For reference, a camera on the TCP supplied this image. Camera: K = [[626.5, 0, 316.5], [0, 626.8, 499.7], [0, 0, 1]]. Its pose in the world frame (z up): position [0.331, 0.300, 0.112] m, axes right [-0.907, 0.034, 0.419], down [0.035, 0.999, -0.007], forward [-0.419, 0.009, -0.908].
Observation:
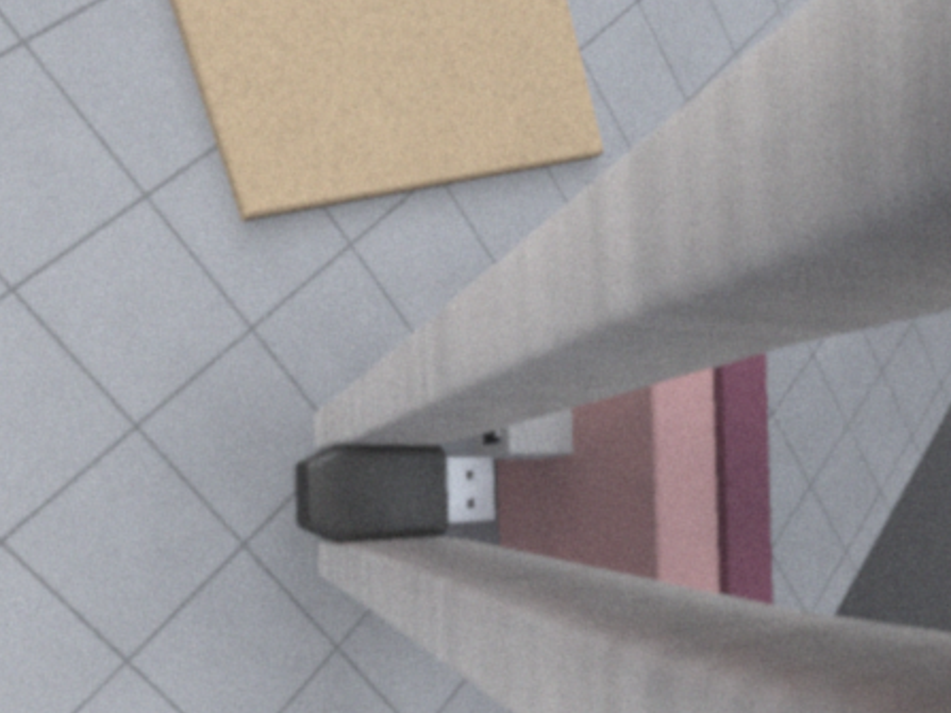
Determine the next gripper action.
Move the held plug 14.7 mm toward the top of the picture. Then slide it straight in.
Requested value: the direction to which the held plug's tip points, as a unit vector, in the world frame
[-1.00, 0.00, 0.00]
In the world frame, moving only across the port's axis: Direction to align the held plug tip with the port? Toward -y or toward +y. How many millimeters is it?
-y, 14.6 mm
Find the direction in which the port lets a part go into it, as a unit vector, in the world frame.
[-1.00, 0.00, 0.00]
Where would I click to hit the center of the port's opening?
(490, 411)
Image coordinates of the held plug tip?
(486, 488)
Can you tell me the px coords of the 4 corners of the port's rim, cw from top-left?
(481, 381), (498, 376), (500, 442), (483, 445)
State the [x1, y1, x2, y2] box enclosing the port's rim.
[481, 376, 500, 445]
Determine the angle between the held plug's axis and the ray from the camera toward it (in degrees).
50.1 degrees
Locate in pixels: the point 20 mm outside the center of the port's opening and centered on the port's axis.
(400, 408)
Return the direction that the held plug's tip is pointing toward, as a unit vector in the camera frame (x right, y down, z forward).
[0.91, -0.03, 0.42]
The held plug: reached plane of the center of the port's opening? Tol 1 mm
Yes
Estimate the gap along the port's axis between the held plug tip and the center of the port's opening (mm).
0.1 mm
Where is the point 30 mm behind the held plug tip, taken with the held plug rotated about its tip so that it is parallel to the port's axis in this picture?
(347, 493)
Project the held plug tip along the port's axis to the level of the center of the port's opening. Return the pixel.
(487, 488)
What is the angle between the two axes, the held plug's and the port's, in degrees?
0.0 degrees
